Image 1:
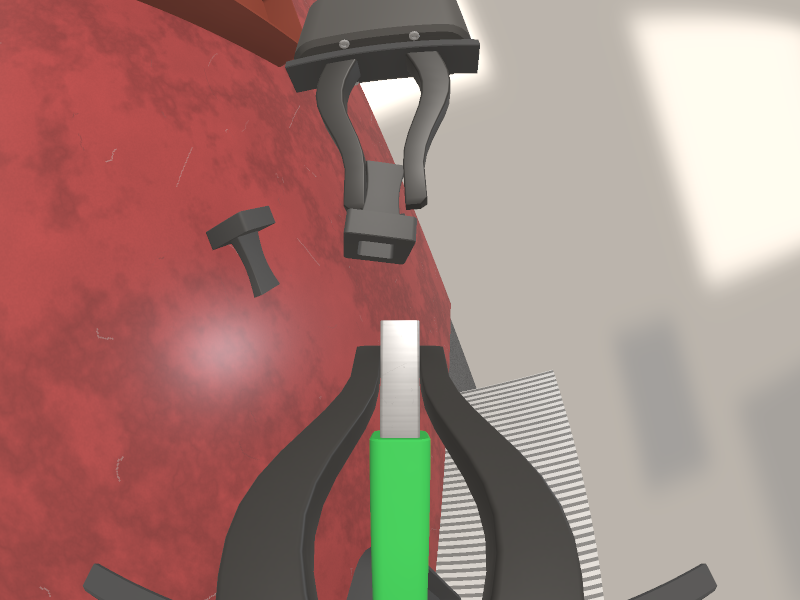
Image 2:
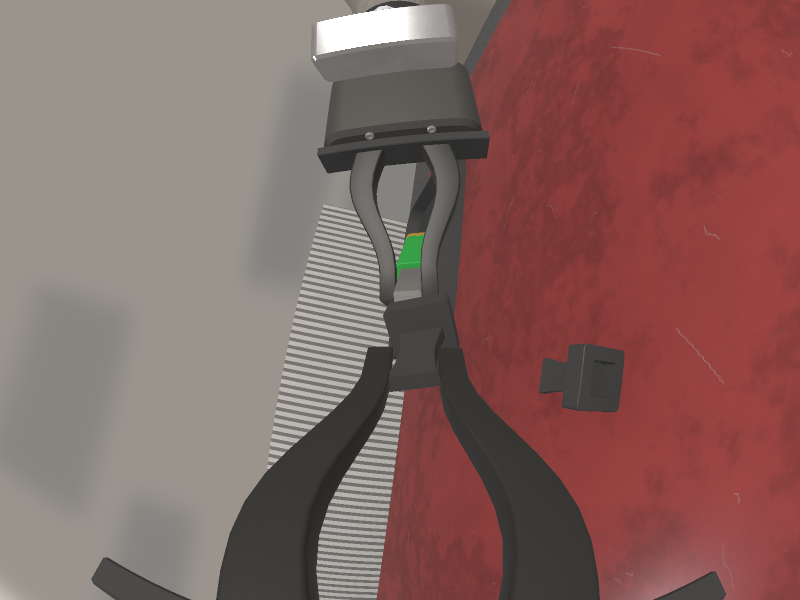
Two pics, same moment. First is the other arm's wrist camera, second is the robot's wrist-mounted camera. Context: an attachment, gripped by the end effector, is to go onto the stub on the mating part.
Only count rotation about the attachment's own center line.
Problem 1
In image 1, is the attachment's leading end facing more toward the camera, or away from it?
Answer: toward
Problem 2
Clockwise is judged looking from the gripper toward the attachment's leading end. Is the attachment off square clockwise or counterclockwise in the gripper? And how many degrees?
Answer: counterclockwise, 15°
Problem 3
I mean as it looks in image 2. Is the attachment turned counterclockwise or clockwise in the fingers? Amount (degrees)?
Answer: counterclockwise, 15°
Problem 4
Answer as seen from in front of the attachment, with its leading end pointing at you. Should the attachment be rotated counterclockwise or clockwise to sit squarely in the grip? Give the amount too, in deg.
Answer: counterclockwise, 15°
